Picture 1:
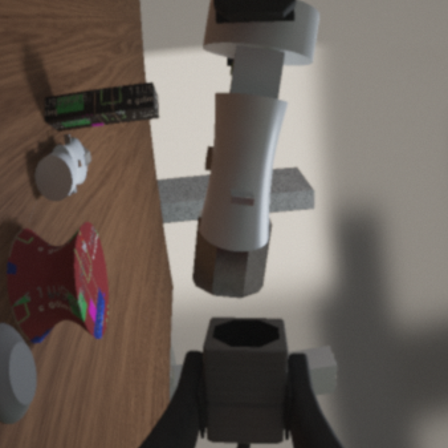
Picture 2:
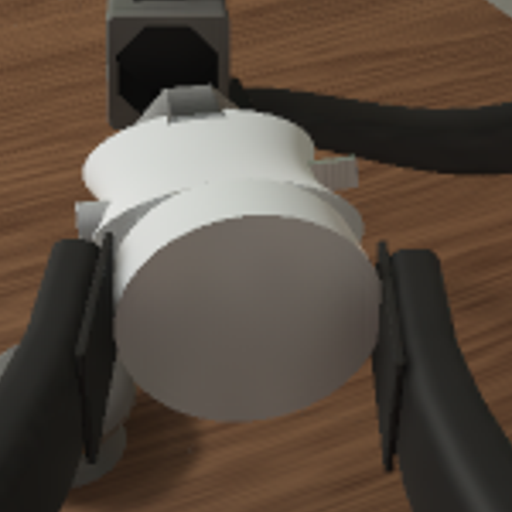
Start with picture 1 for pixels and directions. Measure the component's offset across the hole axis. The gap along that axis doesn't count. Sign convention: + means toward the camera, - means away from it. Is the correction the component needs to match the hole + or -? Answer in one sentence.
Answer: The correction is -.

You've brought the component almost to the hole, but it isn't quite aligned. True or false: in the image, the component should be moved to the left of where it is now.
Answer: False

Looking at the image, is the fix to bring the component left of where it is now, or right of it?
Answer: The fix is to bring it right.

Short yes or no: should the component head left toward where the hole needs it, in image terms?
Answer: No

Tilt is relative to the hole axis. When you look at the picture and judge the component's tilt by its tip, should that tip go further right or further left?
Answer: The tip should go further right.

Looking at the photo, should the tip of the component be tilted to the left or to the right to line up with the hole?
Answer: To the right.

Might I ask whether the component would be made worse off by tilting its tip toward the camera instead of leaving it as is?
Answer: No

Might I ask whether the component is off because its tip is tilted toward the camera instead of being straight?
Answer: No
